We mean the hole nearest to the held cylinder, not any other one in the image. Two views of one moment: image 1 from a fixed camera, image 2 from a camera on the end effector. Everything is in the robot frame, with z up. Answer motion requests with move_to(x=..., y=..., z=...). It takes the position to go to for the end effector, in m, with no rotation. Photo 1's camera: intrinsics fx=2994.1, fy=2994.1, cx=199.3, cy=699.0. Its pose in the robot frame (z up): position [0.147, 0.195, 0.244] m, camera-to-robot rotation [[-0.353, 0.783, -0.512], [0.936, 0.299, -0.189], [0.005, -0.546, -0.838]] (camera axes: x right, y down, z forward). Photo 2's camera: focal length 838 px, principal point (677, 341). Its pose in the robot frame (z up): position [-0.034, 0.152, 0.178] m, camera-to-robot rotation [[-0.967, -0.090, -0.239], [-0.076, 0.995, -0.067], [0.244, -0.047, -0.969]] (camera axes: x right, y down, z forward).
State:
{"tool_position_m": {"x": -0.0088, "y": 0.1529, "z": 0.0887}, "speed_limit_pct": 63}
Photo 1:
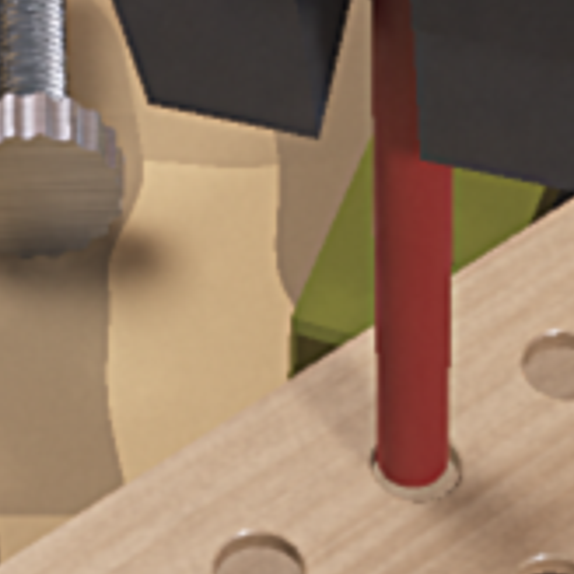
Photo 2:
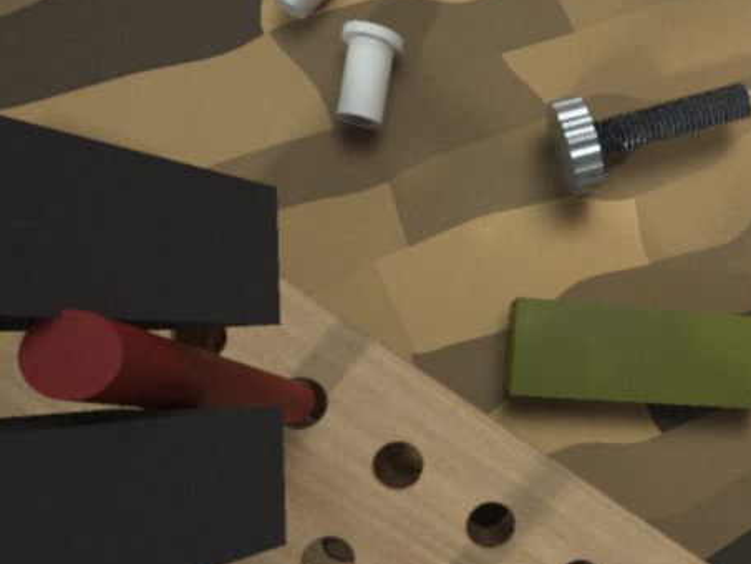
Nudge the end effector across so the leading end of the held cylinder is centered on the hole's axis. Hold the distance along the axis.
move_to(x=-0.0096, y=0.1531, z=0.0887)

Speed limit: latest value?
63%

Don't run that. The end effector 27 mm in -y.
move_to(x=-0.0088, y=0.1259, z=0.0887)
